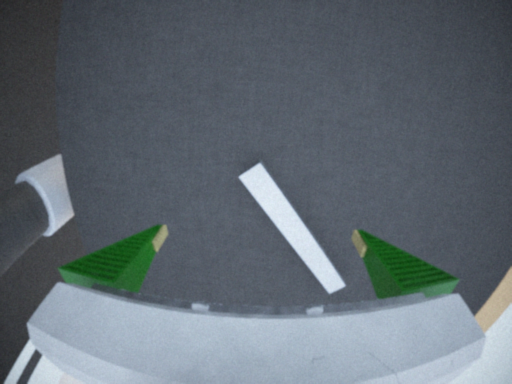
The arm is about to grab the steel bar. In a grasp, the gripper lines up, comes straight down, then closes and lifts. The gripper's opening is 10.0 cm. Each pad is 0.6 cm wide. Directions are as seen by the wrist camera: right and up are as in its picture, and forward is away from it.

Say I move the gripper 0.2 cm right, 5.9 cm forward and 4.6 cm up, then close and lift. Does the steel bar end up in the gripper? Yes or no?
No
